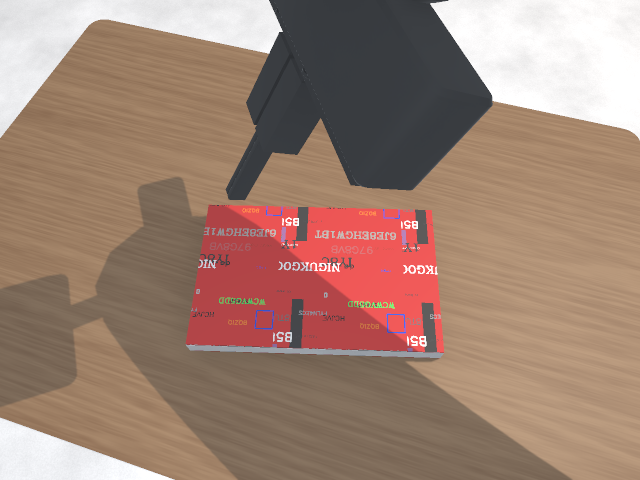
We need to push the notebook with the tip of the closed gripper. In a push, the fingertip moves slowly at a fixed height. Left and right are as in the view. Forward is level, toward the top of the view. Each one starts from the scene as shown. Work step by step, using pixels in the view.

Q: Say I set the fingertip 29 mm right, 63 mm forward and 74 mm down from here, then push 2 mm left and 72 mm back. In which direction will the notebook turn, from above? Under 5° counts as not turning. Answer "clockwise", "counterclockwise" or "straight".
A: Center of mass: (317, 276)
Path: (300, 179) to (294, 272)
Looking along the push, its line passes 14 mm right of the center of mass.
Pushing on the right turns it counterclockwise.
Answer: counterclockwise

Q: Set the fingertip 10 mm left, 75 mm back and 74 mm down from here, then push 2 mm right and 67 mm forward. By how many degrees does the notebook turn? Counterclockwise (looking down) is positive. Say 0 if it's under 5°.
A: Center of mass: (317, 276)
Path: (227, 377) to (240, 271)
Looking along the push, its line passes 49 mm left of the center of mass.
Pushing on the left turns it clockwise.
Answer: -27

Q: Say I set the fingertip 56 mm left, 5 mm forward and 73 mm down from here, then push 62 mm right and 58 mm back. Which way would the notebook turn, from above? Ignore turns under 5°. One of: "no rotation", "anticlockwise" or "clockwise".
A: Center of mass: (317, 276)
Path: (166, 251) to (257, 338)
Looking along the push, its line passes 53 mm right of the center of mass.
Pushing on the right turns it counterclockwise.
Answer: anticlockwise
